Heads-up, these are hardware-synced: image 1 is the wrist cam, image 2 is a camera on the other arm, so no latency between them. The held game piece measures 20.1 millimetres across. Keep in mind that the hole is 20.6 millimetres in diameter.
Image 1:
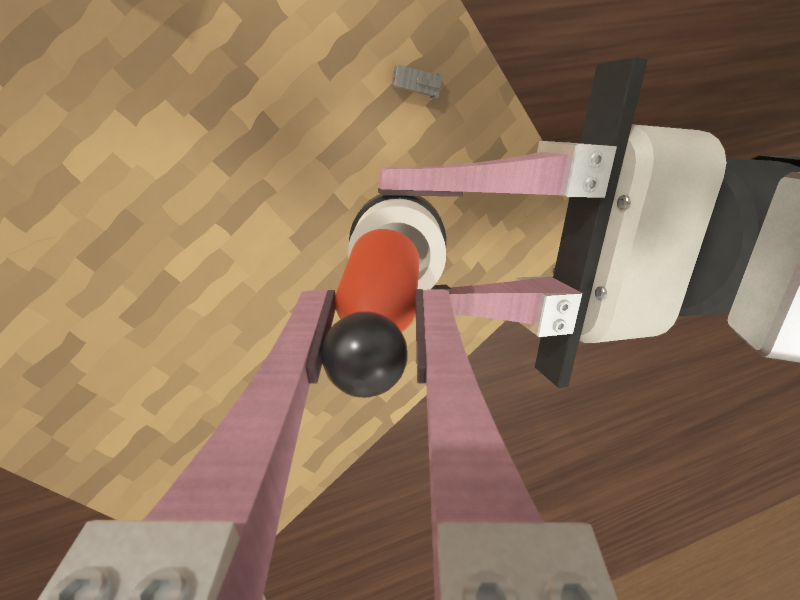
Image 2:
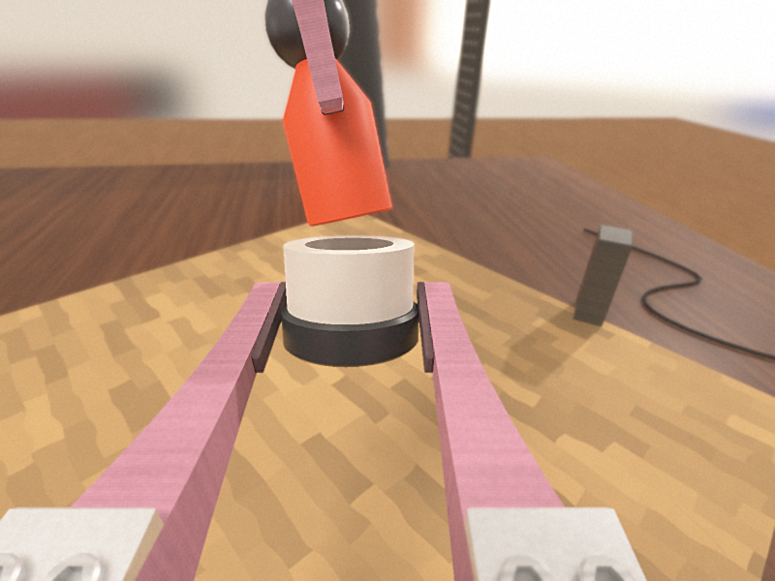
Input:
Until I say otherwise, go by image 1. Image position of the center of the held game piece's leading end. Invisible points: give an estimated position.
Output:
[385, 260]
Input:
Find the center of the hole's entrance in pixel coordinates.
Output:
[396, 256]
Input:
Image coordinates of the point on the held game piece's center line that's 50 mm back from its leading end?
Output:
[359, 380]
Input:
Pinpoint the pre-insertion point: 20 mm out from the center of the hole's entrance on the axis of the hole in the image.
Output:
[395, 277]
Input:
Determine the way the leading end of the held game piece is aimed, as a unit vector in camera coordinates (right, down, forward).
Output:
[0.07, -0.55, 0.83]
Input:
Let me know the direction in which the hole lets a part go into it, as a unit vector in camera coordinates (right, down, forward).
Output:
[0.01, -0.37, 0.93]
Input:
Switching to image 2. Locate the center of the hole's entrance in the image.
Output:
[349, 243]
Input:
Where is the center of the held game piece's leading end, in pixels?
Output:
[350, 218]
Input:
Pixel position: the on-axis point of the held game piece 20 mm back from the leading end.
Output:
[331, 130]
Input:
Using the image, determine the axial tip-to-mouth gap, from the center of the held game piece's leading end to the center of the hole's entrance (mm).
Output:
5.6 mm
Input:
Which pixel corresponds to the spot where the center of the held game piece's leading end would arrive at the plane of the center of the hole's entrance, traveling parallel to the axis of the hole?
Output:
[351, 241]
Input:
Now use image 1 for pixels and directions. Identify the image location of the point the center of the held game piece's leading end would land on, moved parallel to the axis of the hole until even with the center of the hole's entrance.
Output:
[385, 254]
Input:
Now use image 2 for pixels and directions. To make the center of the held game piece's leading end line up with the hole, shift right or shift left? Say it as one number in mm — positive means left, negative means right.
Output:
0.4
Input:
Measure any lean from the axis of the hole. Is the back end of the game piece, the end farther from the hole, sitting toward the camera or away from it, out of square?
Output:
Away from it
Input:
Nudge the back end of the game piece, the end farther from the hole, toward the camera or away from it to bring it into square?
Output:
Toward the camera
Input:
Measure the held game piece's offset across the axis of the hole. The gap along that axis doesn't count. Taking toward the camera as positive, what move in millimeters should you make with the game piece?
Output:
3.3 mm
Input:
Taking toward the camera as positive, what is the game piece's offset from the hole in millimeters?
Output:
-3.3 mm
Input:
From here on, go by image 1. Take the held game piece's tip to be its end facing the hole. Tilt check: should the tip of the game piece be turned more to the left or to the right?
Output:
left
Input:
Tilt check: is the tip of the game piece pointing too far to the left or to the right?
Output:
right
